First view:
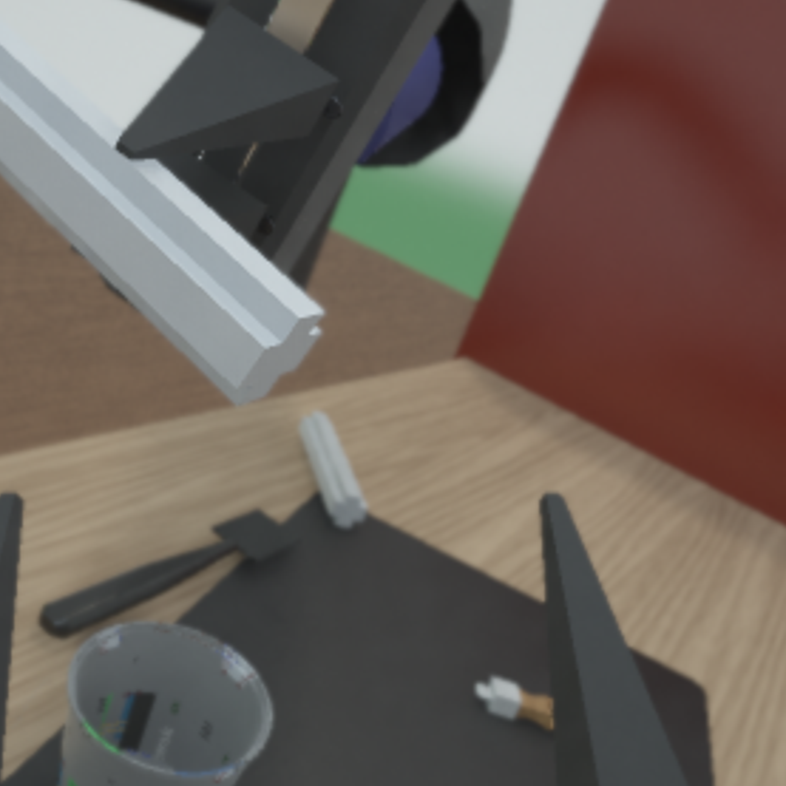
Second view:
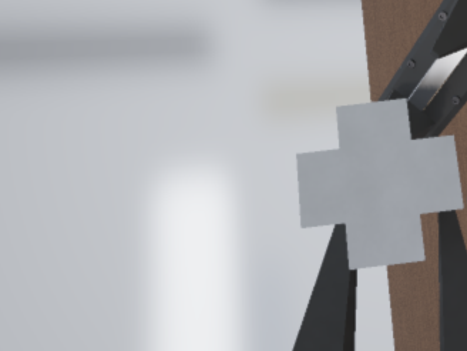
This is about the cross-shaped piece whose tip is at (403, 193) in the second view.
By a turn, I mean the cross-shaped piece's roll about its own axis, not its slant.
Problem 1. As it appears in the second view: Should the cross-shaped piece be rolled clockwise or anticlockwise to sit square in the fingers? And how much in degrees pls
7° clockwise
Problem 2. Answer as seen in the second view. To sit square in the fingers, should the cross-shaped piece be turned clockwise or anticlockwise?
clockwise
